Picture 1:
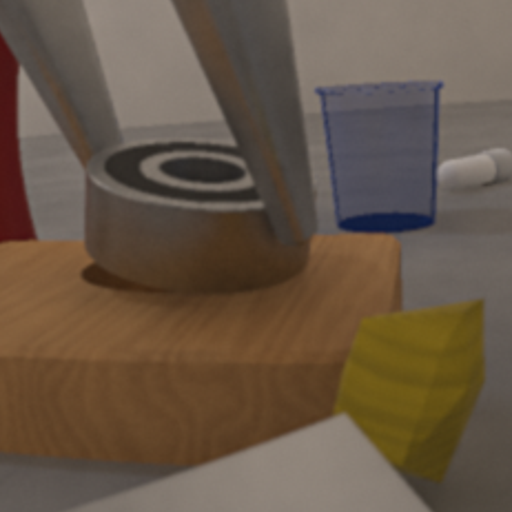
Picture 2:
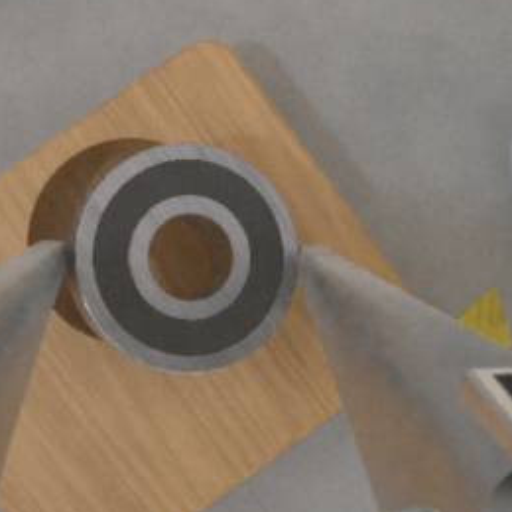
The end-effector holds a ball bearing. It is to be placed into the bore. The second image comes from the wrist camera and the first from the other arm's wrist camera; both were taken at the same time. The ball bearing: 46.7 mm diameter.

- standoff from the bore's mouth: 6.2 mm
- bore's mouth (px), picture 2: (130, 240)
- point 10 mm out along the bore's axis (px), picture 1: (184, 219)
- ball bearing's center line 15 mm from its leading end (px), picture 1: (202, 175)

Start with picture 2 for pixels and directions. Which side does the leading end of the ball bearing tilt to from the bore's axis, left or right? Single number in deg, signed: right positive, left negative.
-13.5

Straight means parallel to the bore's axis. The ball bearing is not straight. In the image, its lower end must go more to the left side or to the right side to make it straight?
right
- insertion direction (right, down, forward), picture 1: [0.08, 0.99, 0.14]

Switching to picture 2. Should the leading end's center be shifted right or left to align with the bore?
left

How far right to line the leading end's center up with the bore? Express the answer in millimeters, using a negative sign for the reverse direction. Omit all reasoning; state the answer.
-9.5
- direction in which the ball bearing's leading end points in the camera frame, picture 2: [-0.35, 0.13, 0.93]
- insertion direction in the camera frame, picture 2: [-0.12, 0.14, 0.98]
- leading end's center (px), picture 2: (172, 259)
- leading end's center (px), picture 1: (196, 244)
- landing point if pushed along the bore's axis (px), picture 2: (172, 261)

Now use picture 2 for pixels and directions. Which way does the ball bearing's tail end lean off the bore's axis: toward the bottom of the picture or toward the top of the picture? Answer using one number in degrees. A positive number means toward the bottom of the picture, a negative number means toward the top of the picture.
0.4
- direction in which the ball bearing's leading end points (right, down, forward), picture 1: [-0.06, 0.94, 0.33]
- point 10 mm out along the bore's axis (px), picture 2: (128, 237)
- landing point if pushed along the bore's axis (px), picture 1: (199, 274)

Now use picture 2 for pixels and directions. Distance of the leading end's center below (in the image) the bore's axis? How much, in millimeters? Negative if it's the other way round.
4.5
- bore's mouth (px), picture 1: (187, 264)
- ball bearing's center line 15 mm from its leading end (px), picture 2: (189, 257)

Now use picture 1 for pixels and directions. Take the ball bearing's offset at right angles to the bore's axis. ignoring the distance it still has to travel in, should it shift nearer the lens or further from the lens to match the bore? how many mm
further from the lens, 10.3 mm

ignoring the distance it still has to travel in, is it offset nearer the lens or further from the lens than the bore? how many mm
nearer the lens, 10.3 mm
